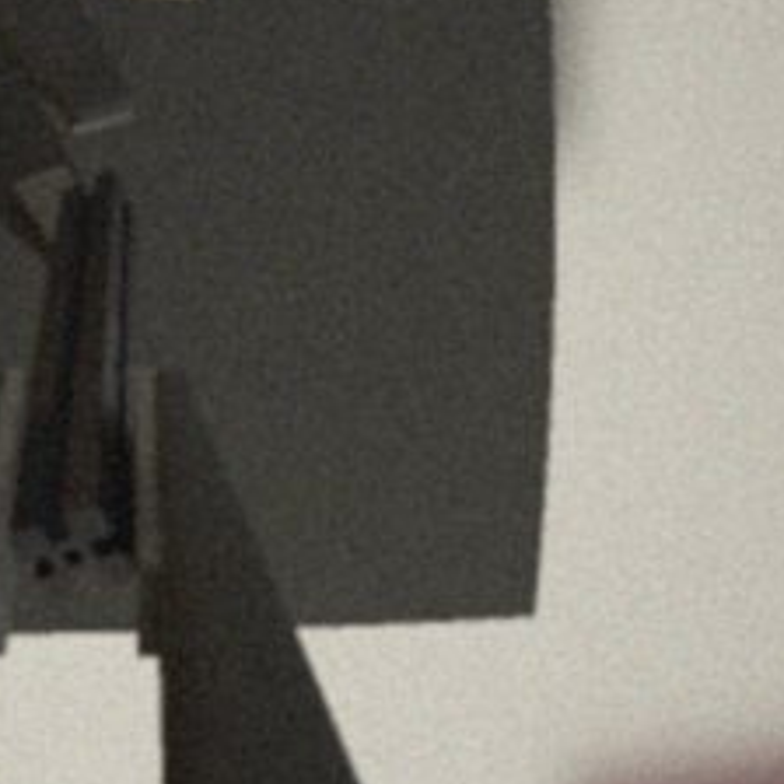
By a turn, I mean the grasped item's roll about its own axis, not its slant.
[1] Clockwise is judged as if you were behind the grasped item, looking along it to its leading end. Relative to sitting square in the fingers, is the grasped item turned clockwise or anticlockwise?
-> Anticlockwise
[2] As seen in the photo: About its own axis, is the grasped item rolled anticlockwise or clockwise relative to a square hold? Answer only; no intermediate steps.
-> Anticlockwise
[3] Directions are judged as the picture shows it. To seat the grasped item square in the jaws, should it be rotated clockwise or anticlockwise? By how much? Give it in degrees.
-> 24° clockwise
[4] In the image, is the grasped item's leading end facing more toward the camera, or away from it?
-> Away
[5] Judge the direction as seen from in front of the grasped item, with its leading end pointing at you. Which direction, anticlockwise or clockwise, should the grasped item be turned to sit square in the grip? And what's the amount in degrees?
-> 24° anticlockwise
